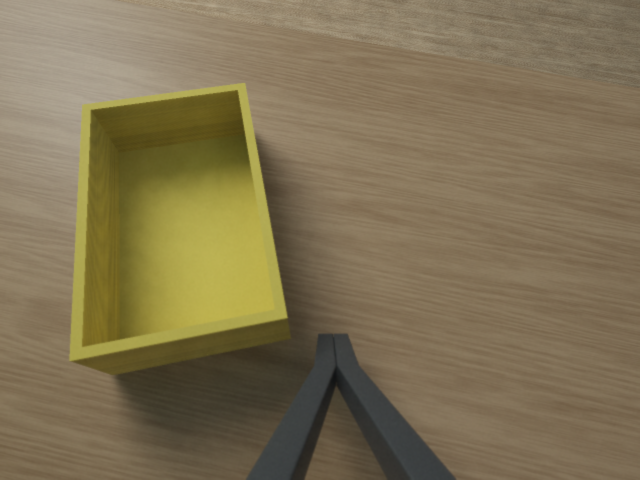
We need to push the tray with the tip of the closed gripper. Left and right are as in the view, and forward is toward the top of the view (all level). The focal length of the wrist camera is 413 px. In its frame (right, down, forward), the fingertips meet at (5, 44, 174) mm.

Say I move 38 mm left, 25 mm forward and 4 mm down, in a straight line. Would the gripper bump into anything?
Yes

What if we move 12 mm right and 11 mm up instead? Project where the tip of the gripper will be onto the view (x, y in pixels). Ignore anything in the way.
(363, 337)
